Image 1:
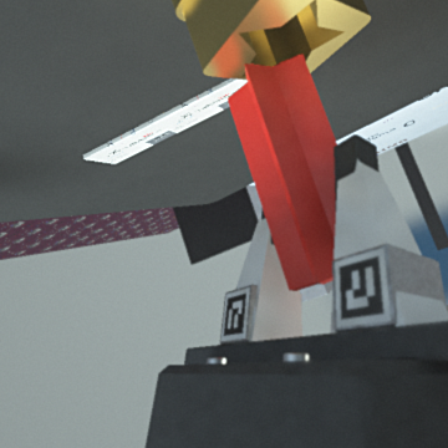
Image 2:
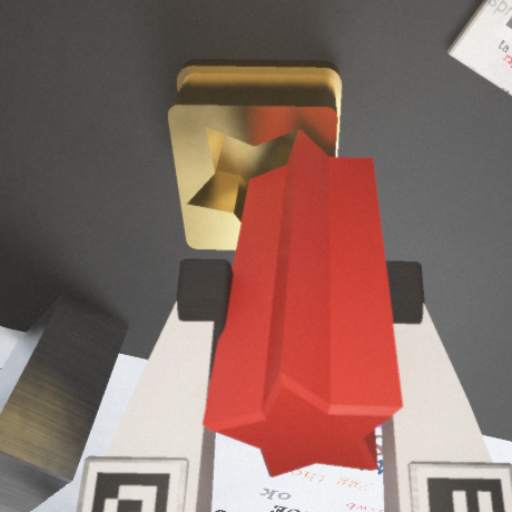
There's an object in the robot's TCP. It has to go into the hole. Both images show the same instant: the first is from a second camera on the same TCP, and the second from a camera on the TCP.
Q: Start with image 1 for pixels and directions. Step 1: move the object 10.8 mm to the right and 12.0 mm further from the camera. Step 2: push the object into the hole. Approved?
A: No. That move goes the wrong way. Tilt the object's back end 4° further from the camera, pivoting on its tip. Turn it 22° anticlockwise, as seen from its back end. Move the object 10.8 mm to the right and 12.0 mm nearer to the camera. Then push it straight in.

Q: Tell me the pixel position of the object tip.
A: (269, 80)

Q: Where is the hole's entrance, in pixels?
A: (289, 45)

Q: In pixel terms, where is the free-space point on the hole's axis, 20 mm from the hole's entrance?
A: (310, 98)

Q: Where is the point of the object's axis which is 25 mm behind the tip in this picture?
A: (291, 140)

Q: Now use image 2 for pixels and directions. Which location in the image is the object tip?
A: (314, 183)

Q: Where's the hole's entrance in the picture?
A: (255, 185)

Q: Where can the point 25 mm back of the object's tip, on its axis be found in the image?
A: (312, 243)

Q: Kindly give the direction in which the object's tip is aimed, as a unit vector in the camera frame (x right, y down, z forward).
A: [0.05, -0.68, 0.73]

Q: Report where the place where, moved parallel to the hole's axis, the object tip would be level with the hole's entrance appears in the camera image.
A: (313, 178)

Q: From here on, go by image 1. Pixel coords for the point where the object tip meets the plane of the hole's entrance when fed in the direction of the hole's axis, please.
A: (267, 73)
